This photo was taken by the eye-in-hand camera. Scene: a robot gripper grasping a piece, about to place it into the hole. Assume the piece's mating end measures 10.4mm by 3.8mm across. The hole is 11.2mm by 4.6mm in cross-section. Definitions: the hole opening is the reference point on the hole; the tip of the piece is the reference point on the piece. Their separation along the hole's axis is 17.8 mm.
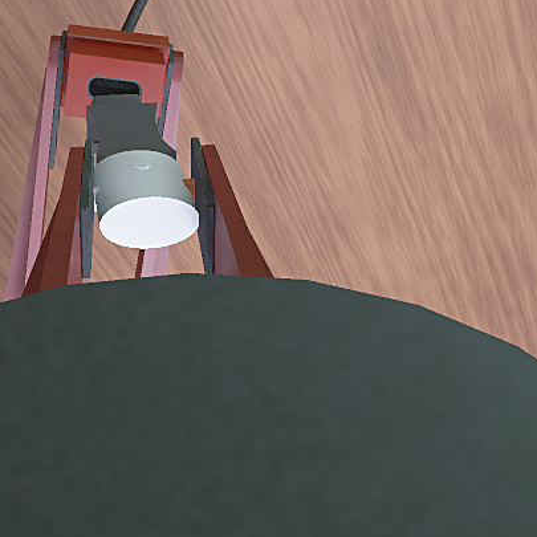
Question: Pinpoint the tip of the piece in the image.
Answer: (116,103)

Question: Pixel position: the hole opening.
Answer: (114,90)

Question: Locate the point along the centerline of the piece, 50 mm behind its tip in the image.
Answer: (146,209)

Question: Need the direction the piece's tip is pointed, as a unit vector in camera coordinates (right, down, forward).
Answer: [-0.14, -0.44, 0.89]

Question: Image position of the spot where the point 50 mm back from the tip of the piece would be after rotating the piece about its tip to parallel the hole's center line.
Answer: (116,188)

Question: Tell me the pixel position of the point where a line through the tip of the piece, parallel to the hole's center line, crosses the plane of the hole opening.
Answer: (116,81)

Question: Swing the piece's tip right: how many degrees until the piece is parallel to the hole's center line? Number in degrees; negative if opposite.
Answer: 5.4

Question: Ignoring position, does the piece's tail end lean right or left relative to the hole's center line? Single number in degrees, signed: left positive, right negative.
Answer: -5.4

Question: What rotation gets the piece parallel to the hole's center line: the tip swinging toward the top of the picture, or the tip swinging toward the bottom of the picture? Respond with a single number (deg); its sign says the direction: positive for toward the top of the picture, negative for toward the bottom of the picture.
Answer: -4.3

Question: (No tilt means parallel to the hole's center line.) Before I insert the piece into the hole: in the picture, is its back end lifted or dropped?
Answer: Dropped

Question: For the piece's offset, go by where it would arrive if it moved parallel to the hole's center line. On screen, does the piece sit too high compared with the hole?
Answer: Yes

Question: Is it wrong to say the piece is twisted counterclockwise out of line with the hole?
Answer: No

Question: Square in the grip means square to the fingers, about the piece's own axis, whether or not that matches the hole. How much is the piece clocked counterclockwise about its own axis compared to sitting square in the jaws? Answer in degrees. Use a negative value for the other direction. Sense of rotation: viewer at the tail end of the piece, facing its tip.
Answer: -0.2
